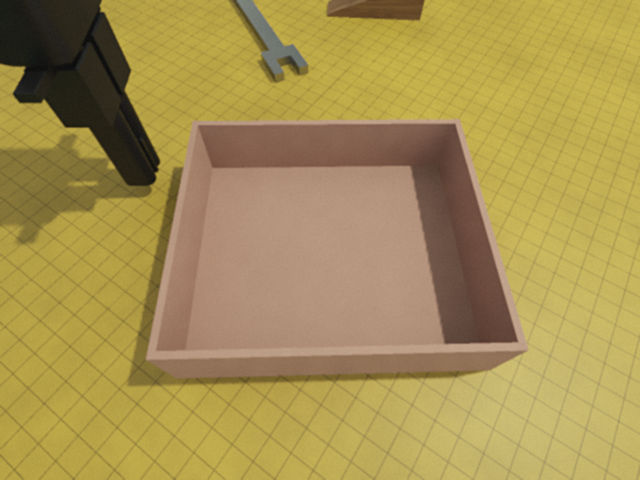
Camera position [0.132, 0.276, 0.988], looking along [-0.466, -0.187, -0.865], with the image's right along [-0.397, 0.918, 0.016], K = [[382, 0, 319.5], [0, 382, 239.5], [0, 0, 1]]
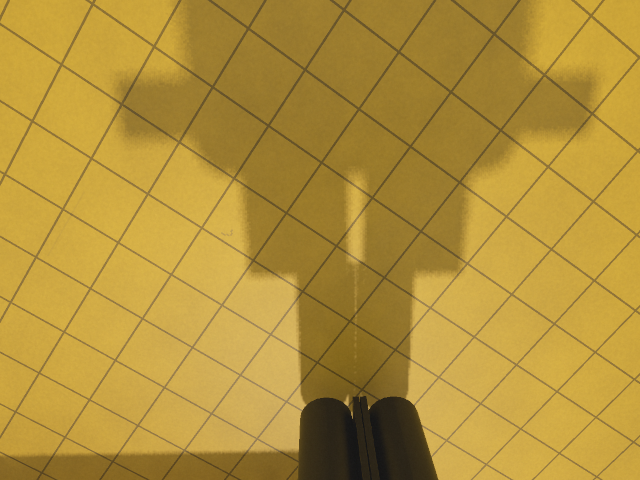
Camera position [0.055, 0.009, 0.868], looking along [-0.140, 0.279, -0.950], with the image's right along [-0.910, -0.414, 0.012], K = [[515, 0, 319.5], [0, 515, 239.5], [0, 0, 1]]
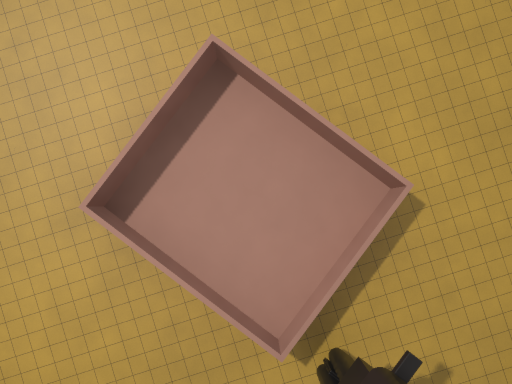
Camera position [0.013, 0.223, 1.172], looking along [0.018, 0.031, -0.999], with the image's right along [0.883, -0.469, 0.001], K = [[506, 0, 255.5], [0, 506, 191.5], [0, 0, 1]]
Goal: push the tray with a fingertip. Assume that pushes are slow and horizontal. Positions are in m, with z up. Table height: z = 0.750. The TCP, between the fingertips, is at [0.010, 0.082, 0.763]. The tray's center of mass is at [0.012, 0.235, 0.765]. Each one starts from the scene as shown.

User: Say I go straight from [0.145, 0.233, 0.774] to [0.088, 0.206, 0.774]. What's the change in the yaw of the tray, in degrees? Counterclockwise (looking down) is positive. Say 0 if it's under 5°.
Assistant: -11

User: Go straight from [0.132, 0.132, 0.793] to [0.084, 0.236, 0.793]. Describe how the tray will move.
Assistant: It slides, and turns counterclockwise by about 20° (seen from above).

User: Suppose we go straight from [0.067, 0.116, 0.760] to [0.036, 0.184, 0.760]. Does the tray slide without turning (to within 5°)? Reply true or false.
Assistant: true
